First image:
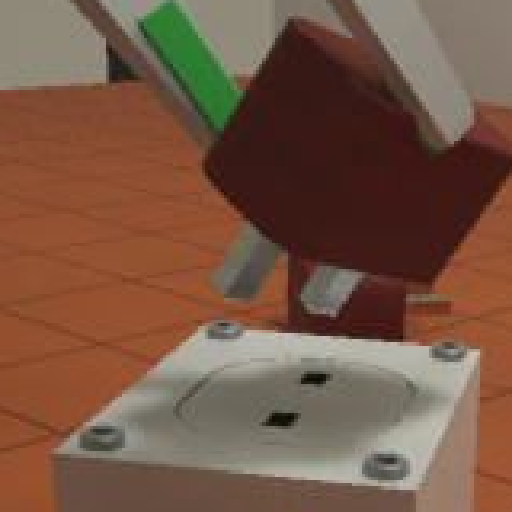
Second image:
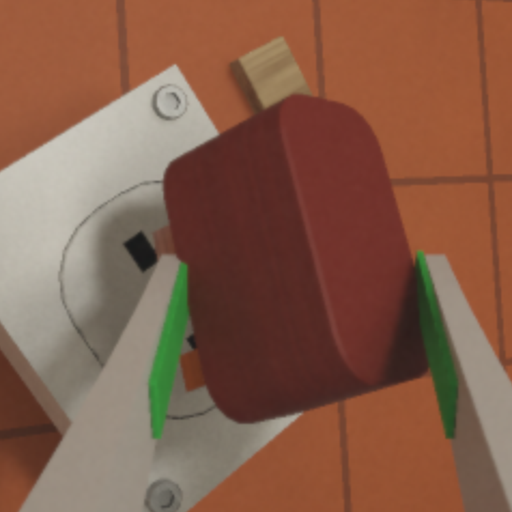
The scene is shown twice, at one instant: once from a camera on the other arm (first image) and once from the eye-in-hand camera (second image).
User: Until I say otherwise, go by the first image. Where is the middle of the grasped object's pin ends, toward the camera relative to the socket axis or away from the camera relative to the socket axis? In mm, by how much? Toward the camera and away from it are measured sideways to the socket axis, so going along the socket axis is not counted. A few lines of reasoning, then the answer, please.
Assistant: The first image: leading end at (274, 301), socket at (299, 398)
The second image: leading end at (175, 311), socket at (173, 299)
Let g be the gap along the axis, d the offset away from the first image's camera, and s the offset to the right in the first image
s ≈ -4.2 mm
In the first image it looks 15.8 mm out along the axis: 0.95 g + 0.32 d = 15.8
In the second image it looks 0.5 mm out along the axis: 0.31 g - 0.79 d + 0.52 s = 0.5
Solving: g = 15.7 mm, d = 2.8 mm
Answer: away, 2.8 mm
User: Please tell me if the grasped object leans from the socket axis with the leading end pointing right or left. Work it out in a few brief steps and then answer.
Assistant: Leading end at (274, 301)
30 mm back along its center line: (374, 149)
If it were straight, that would be at (275, 113)
The difference has a component of 98.8 px right
At about 6.45 px/mm, that's 98.8 / 6.45 = 15.3 mm
Its rear end leans asin(15.3 / 30) = 31° that way, so its leading end points left
Answer: left
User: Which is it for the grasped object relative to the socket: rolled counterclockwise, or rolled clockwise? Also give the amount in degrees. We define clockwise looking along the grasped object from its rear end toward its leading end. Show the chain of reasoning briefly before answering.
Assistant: Across its leading end, its midline runs from (267, 293) to (281, 308)
Matched to the socket, that would run from (264, 293) to (284, 308)
So it's rolled about 30° clockwise
Answer: clockwise, 30 degrees
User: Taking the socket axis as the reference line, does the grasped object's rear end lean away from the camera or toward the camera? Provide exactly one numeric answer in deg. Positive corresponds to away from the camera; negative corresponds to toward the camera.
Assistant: -8
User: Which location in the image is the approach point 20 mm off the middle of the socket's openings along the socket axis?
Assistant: (300, 280)
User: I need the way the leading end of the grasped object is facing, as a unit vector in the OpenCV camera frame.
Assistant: [-0.57, 0.75, 0.34]
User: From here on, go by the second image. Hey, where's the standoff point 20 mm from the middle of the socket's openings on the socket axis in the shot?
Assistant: (210, 303)
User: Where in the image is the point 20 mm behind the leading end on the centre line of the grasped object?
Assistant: (258, 276)
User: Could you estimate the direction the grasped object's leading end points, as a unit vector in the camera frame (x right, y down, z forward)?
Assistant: [-0.75, 0.34, 0.57]
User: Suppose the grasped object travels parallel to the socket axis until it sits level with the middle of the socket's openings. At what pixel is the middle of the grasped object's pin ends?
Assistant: (148, 307)
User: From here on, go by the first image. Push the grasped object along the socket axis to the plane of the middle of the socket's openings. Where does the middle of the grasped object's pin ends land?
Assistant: (273, 392)
